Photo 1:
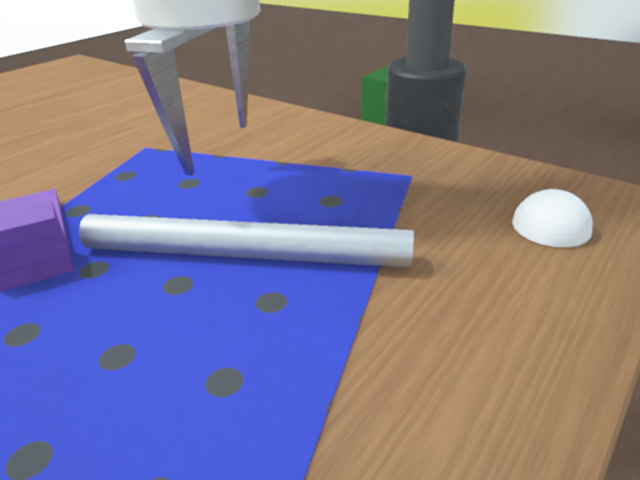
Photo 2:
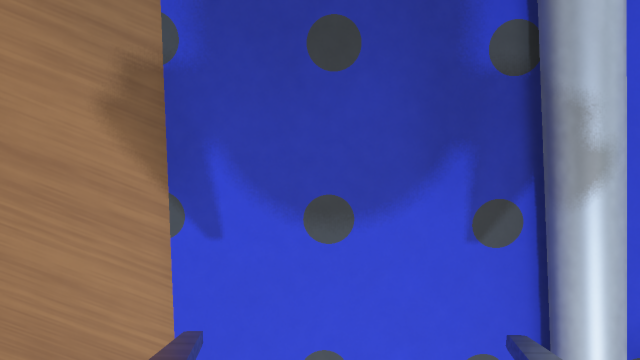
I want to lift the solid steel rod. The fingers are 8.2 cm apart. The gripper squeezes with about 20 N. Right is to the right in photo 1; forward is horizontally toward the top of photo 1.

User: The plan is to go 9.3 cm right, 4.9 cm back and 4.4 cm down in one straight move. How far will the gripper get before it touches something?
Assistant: About 6.8 cm
